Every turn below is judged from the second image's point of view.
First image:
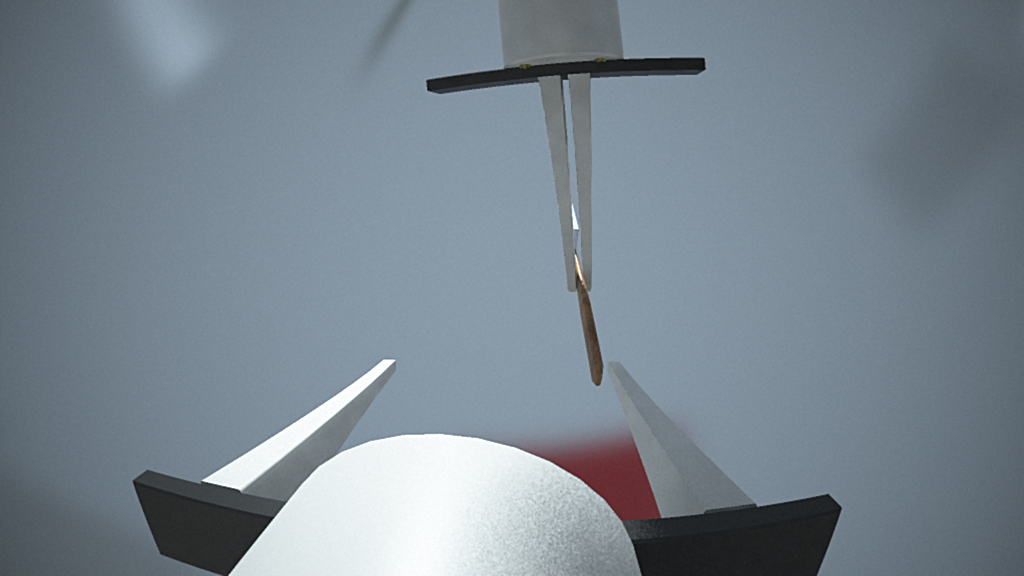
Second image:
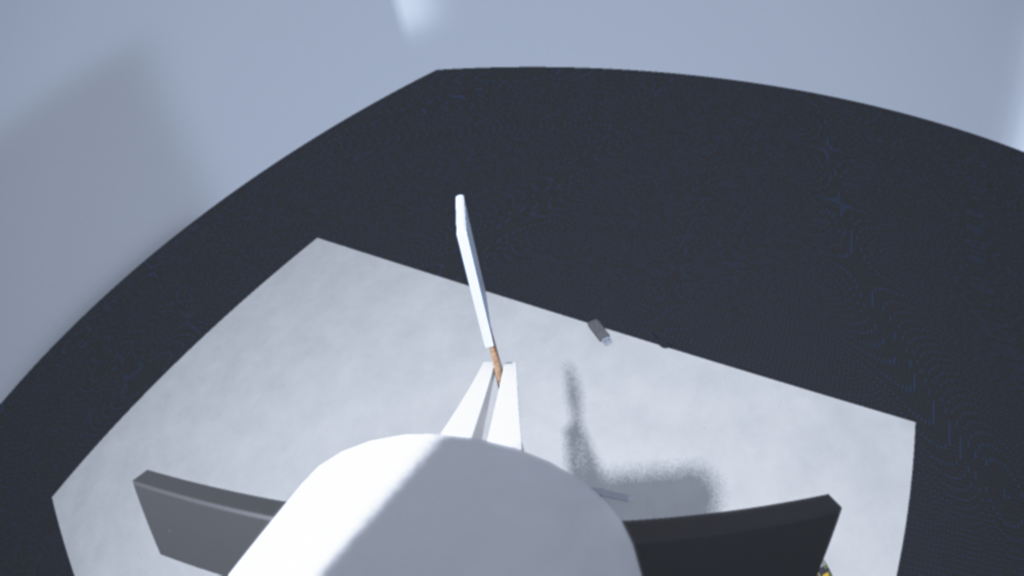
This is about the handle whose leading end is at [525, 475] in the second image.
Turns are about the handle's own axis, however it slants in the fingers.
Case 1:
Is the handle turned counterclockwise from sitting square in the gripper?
Yes
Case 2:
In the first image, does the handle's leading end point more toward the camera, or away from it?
Toward
